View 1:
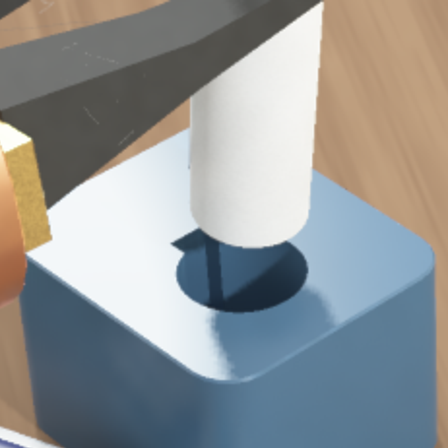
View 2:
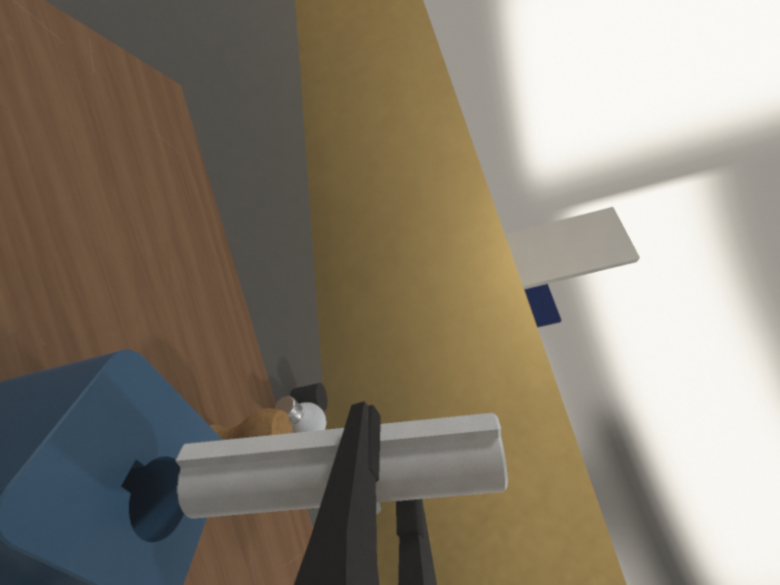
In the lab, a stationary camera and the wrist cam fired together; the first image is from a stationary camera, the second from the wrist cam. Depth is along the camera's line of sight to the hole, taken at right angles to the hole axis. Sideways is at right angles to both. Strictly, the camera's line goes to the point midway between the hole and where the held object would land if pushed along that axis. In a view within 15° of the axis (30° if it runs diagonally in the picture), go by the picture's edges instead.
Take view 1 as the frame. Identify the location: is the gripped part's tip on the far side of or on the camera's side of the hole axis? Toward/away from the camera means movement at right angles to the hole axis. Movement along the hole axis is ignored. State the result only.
Far side
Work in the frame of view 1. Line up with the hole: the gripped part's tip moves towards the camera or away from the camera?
Towards
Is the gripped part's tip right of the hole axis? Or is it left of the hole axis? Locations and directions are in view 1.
Right
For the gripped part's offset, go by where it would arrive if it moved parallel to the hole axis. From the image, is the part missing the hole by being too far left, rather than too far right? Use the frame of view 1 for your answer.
No
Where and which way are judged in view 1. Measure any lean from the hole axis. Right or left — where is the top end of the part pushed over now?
It is pushed over to the right.
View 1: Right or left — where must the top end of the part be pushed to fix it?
It must be pushed to the left.
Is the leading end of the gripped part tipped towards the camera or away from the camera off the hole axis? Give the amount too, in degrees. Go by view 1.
6 degrees away
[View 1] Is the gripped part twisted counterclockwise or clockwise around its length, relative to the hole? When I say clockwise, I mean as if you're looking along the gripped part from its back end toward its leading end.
Clockwise
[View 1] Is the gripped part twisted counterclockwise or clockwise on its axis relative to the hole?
Clockwise
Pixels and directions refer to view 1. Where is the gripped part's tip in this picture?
(249, 210)
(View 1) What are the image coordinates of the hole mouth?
(242, 271)
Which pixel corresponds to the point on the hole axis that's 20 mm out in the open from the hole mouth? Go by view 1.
(236, 188)
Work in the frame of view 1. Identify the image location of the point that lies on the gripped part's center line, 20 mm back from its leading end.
(252, 132)
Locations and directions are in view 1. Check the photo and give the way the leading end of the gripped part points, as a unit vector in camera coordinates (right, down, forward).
[-0.15, 0.64, 0.76]
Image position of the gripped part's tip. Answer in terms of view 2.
(196, 479)
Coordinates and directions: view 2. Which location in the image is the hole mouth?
(161, 497)
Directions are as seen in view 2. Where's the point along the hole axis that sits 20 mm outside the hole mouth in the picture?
(214, 487)
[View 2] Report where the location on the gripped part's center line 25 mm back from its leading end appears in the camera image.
(267, 472)
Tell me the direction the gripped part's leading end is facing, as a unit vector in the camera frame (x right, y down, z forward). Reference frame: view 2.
[-0.99, 0.13, 0.08]
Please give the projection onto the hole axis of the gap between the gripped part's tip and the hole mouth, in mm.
12.6
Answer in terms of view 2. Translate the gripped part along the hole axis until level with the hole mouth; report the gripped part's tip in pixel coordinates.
(164, 485)
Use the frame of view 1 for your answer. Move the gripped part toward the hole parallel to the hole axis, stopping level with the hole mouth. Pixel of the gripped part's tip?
(252, 261)
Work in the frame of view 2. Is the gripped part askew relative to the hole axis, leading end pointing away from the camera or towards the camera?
Towards
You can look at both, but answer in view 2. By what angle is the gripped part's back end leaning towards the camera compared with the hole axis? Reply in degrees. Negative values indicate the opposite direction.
-7
